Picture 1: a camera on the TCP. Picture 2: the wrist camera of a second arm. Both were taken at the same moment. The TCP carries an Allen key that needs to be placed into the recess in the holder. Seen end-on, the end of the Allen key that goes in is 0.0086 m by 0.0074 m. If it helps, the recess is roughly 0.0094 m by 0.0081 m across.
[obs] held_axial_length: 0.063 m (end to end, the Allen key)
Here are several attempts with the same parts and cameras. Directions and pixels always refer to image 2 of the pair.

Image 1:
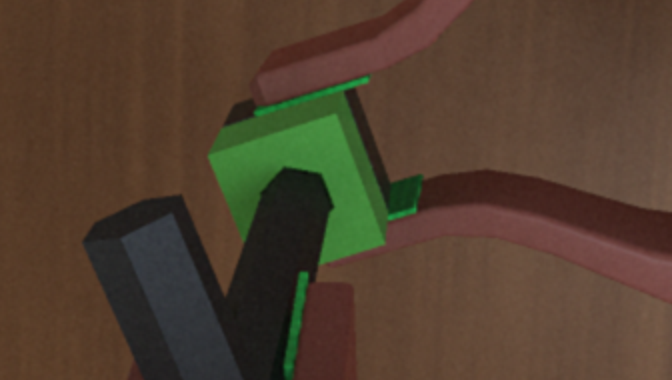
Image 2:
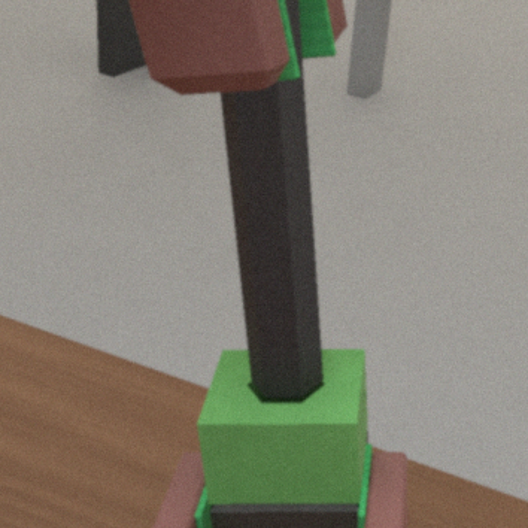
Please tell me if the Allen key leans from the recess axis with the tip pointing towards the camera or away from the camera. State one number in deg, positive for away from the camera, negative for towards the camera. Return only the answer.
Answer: 0.3

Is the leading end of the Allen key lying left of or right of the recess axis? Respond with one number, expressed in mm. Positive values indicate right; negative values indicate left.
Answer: 0

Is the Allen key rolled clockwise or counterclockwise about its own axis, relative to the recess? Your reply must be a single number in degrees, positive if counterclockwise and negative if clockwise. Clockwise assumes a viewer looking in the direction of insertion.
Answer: 0.0
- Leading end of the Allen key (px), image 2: (287, 383)
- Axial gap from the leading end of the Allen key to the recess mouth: 0 mm

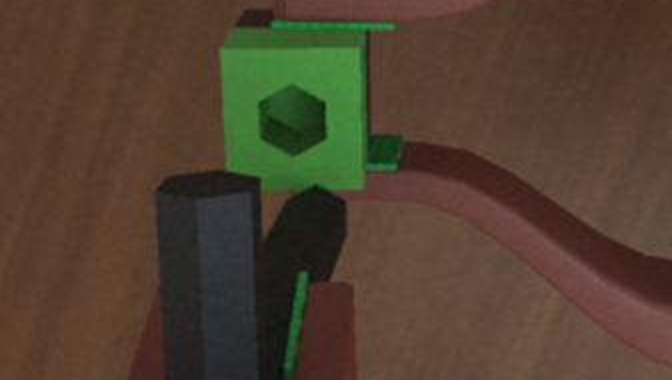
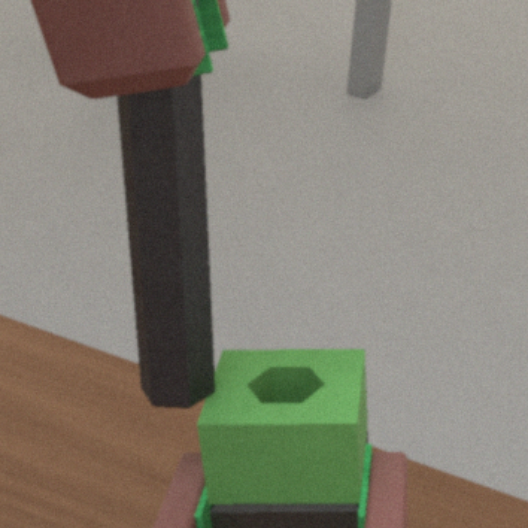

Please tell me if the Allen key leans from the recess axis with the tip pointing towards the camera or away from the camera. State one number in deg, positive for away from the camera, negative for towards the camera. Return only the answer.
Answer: -2.1

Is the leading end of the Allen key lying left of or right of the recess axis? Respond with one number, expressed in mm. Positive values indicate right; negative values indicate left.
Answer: -12

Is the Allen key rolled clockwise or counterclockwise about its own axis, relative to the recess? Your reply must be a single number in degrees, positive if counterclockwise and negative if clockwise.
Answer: 0.0
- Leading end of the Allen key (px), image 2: (178, 393)
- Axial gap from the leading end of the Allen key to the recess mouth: 0 mm
